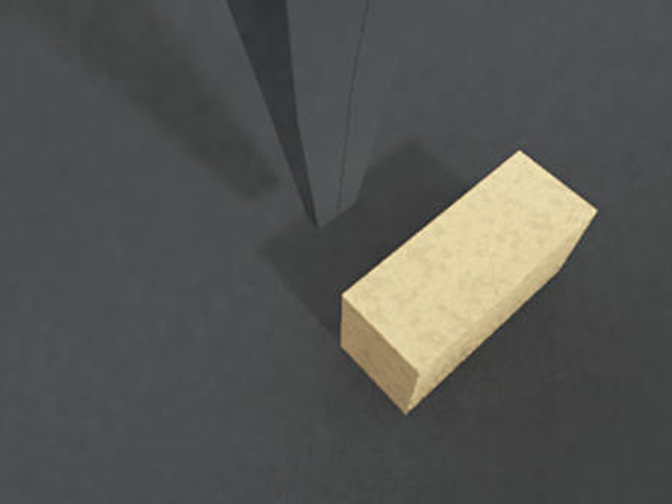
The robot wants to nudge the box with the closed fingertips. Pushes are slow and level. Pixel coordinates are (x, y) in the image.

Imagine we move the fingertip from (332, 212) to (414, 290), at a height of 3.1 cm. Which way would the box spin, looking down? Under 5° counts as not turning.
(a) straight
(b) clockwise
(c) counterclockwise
c
